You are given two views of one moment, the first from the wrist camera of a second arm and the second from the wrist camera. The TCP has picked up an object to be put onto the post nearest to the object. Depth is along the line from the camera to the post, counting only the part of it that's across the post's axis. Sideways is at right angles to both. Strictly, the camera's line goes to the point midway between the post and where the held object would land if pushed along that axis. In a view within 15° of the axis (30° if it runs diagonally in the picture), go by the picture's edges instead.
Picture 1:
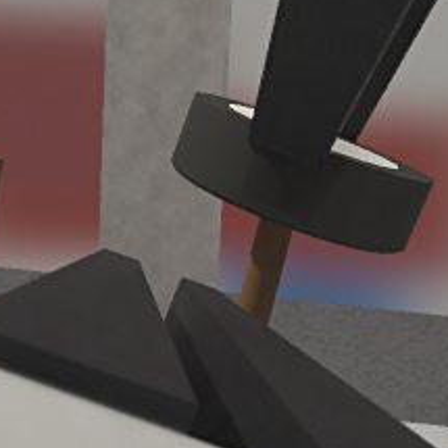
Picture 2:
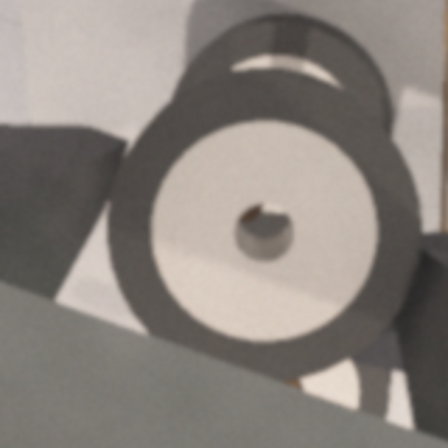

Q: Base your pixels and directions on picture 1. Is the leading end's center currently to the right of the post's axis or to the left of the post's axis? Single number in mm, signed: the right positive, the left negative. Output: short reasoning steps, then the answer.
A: Leading end at (285, 204), post at (276, 222)
Gap along the axis ≈ 4.1 mm
Pushed straight on, it lands at (280, 224)
Its miss has a component of 4.4 px to the right
Scale that way ≈ 5.02 px/mm
Offset = 4.4 / 5.02 = 0.9 mm
=> 0.9
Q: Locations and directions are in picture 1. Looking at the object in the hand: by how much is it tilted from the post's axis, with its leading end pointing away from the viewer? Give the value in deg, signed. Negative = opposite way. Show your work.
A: If it were straight, the object would be seen about 88° from end-on
It's seen about 81° from end-on
Its tail end leans 88 - 81 = 7° toward the viewer, so its leading end points away from the viewer
=> 7
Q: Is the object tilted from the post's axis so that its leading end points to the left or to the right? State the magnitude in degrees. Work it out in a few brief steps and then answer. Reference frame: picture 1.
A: Leading end at (285, 204)
10 mm back along its center line: (304, 157)
If it were straight, that would be at (298, 155)
The difference has a component of 6.4 px to the right
At about 5.15 px/mm, that's 6.4 / 5.15 = 1.2 mm
Its tail end leans asin(1.2 / 10) = 7° that way, so its leading end points to the left
=> Left, 7°
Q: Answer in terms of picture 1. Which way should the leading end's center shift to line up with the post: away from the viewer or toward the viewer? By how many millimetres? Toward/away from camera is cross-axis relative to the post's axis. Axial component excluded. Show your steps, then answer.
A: Picture 1: leading end at (285, 204), post at (276, 222)
Picture 2: leading end at (264, 211), post at (242, 202)
Let g be the gap along the axis, d the offset away from picture 1's camera, and s the offset to the right in picture 1
s ≈ 0.9 mm
In picture 1 it looks 3.9 mm out along the axis: 1.0 g + 0.06 d = 3.9
In picture 2 it looks 4.0 mm across the axis (right is positive): -0.97 d - 0.23 s = 4.0
Solving: g = 4.2 mm, d = -4.3 mm
=> Away, 4.3 mm
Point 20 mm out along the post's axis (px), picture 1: (301, 126)
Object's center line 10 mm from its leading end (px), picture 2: (264, 225)
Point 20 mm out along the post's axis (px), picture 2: (221, 241)
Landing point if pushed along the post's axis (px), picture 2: (267, 204)
